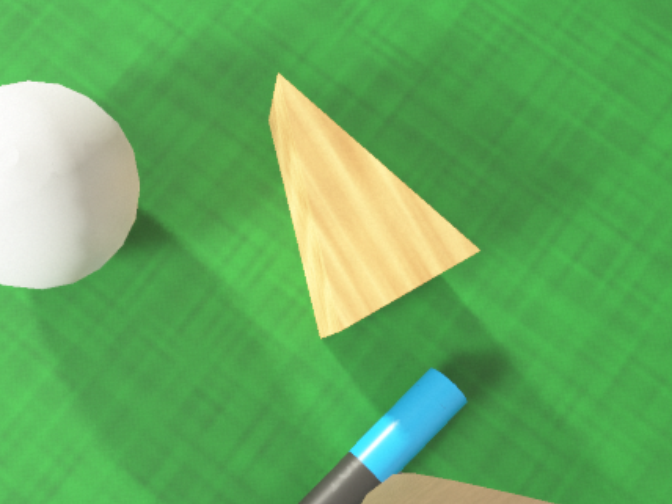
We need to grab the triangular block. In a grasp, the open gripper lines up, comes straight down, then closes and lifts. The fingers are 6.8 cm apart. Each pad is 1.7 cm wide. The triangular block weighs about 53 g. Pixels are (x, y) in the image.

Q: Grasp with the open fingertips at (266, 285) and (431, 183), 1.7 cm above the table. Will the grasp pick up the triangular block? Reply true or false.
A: true
